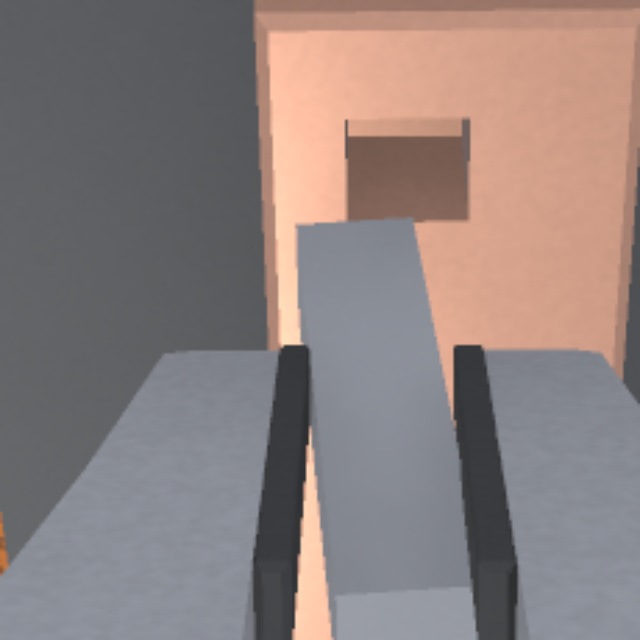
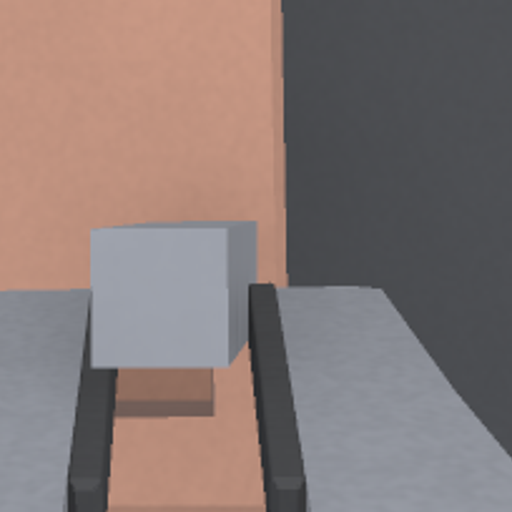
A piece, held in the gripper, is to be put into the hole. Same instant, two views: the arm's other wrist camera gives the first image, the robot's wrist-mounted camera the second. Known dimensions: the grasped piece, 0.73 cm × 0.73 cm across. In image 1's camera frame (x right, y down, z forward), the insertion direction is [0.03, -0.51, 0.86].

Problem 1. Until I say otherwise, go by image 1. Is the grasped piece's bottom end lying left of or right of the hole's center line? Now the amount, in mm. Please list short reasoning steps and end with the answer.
Leading end at (354, 268), hole at (407, 171)
Gap along the axis ≈ 1.4 mm
Pushed straight in, it lands at (355, 255)
Its miss has a component of 53.7 px left
Scale that way ≈ 15.91 px/mm
Offset = 53.7 / 15.91 = 3.4 mm
Answer: left, 3.4 mm

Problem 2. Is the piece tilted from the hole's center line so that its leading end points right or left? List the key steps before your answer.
Leading end at (354, 268)
30 mm back along its center line: (407, 623)
If it were straight, that would be at (352, 621)
The difference has a component of 55.1 px right
At about 19.97 px/mm, that's 55.1 / 19.97 = 2.8 mm
Its tail end leans asin(2.8 / 30) = 5° that way, so its leading end points left
Answer: left

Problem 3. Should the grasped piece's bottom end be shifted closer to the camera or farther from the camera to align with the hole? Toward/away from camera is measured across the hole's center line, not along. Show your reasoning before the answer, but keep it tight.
Leading end at (354, 268), hole at (407, 171)
Gap along the axis ≈ 1.4 mm
Pushed straight in, it lands at (355, 255)
Its miss has a component of 83.3 px farther from the camera
Scale that way ≈ 13.15 px/mm
Offset = 83.3 / 13.15 = 6.3 mm
Answer: closer

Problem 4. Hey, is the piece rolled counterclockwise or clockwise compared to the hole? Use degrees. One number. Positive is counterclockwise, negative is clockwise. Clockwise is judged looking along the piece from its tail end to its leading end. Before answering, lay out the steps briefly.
Across its leading end, its midline runs from (297, 271) to (412, 264)
Matched to the hole, that would run from (297, 271) to (412, 264)
So it's rolled about 0°
Answer: 0

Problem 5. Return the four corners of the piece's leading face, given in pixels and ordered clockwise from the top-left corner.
(295, 224), (412, 217), (412, 310), (298, 317)

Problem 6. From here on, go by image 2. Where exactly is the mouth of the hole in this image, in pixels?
(159, 362)

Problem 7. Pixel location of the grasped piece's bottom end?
(205, 273)

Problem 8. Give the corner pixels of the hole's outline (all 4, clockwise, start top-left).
(105, 309), (212, 308), (214, 416), (106, 417)

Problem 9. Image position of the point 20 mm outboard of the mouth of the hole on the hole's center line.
(155, 396)

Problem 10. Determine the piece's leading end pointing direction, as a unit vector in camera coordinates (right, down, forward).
[0.13, 0.08, 0.99]

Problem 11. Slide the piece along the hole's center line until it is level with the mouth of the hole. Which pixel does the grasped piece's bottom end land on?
(205, 272)

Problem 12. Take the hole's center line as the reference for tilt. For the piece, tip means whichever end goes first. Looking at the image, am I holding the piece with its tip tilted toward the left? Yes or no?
No
